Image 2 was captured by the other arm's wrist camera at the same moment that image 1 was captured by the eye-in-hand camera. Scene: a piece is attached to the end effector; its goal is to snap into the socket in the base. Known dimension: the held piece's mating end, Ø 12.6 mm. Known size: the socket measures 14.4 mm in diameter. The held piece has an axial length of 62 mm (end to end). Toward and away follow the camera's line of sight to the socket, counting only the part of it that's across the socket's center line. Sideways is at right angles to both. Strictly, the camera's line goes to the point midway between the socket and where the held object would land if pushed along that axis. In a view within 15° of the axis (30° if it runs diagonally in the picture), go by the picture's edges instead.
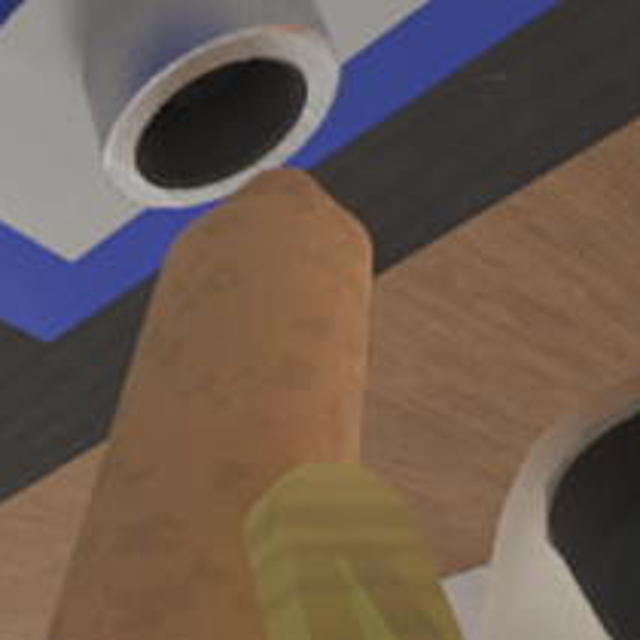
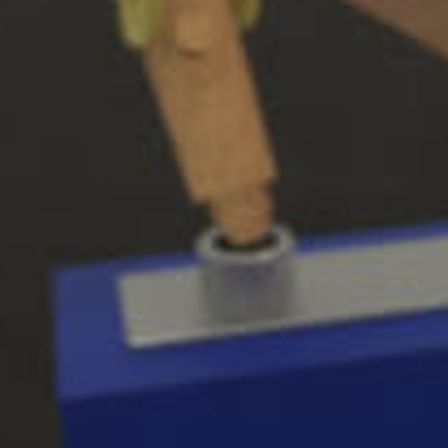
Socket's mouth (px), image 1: (217, 129)
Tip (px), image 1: (276, 194)
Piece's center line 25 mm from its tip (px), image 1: (241, 371)
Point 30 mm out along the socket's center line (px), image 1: (299, 376)
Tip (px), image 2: (251, 241)
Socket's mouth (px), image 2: (245, 240)
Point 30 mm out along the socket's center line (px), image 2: (237, 112)
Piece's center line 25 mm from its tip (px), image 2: (217, 130)
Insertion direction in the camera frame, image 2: [0.04, 0.94, 0.33]
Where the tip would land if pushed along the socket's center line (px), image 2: (252, 256)
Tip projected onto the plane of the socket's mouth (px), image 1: (267, 168)
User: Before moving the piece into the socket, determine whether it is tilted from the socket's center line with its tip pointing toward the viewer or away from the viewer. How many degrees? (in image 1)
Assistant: 17.9° away
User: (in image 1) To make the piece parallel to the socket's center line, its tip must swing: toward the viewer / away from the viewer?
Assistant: Toward
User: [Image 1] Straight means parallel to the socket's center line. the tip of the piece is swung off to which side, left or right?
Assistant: right
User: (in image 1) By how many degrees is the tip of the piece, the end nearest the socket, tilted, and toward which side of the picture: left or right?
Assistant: 16.7° to the right
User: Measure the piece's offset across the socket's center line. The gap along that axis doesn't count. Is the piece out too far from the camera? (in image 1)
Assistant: Yes
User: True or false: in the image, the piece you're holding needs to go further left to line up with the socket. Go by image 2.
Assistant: True
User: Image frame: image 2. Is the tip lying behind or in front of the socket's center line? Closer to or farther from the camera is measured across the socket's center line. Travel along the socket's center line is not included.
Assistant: In front
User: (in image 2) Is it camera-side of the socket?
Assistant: Yes.
